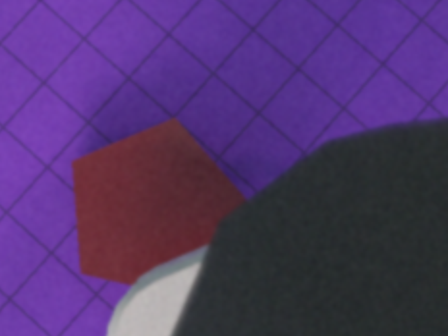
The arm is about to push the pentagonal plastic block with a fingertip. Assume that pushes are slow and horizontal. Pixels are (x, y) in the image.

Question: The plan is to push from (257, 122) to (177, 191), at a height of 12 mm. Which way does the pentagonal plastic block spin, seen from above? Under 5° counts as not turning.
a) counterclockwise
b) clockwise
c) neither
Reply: c
